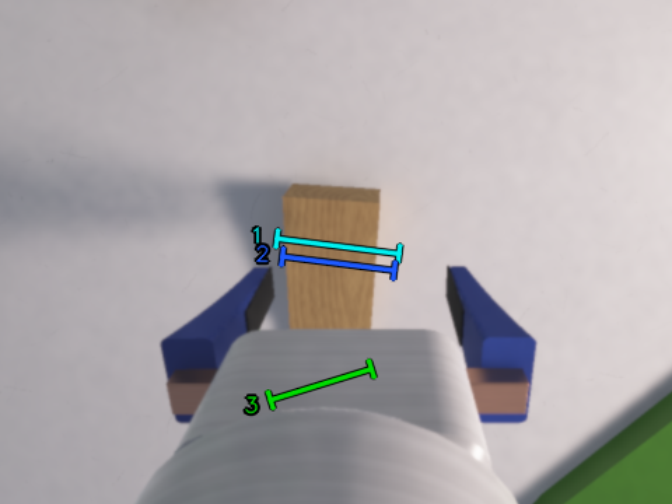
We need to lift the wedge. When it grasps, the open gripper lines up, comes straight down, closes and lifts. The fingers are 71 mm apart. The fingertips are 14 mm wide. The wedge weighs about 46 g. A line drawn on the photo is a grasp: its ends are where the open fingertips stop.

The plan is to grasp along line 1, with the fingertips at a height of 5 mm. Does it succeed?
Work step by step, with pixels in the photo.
Open fingertips: [276, 238] and [399, 253]
Way in: clear.
The fingers overlap it by 14 mm from their tips.
Width at the pads: 49 mm
Once gripped, the pads press on it head-on.
Weight: about 46 g
Center of mass: [332, 261], 9 mm horizontally from the middle of where it's gripped
The pads can hold that.
Answer: Yes
